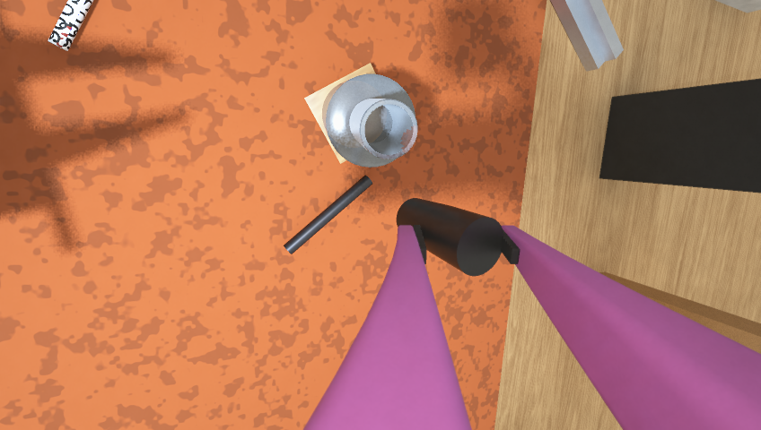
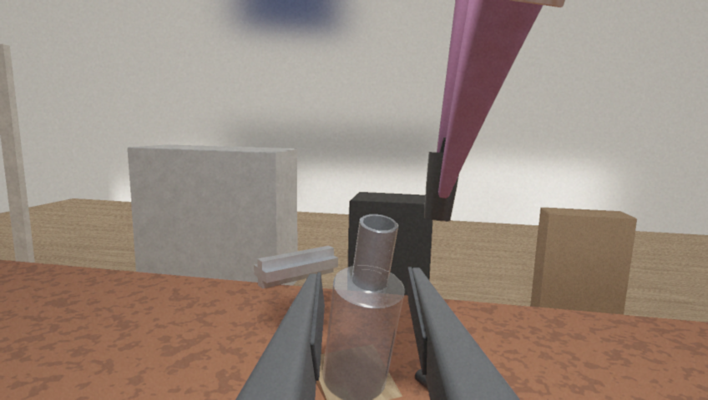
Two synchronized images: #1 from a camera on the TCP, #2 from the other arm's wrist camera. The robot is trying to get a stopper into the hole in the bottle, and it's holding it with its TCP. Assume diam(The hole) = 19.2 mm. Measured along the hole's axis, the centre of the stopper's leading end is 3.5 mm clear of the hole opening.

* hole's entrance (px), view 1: (389, 130)
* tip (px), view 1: (412, 216)
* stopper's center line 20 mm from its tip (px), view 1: (442, 230)
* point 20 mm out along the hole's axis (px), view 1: (400, 135)
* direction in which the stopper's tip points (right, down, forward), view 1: [-0.47, -0.24, 0.85]
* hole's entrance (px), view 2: (379, 222)
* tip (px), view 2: (437, 219)
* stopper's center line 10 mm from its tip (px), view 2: (439, 202)
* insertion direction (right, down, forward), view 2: [-0.12, 0.91, 0.40]
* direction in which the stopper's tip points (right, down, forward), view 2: [-0.11, 0.99, 0.09]
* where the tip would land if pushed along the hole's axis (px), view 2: (436, 224)
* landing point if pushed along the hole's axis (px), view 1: (410, 214)
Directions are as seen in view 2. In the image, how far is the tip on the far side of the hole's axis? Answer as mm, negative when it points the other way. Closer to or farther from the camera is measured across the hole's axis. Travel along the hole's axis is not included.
13
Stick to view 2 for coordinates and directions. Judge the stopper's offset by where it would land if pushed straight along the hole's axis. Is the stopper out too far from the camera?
Yes
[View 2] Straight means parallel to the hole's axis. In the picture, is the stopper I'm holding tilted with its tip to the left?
No
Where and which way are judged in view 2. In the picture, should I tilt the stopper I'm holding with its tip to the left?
Yes
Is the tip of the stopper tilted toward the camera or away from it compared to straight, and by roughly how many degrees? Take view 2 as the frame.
Toward the camera, 18°
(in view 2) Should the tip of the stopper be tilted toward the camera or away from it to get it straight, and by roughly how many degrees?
Away from the camera, 18°
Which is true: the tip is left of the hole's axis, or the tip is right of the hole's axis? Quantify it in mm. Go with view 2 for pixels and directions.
right, 34 mm
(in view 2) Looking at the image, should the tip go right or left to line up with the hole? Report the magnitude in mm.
left, 34 mm
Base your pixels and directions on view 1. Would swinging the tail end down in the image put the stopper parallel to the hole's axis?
yes
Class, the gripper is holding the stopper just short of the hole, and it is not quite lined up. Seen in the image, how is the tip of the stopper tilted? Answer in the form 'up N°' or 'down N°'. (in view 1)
down 2°
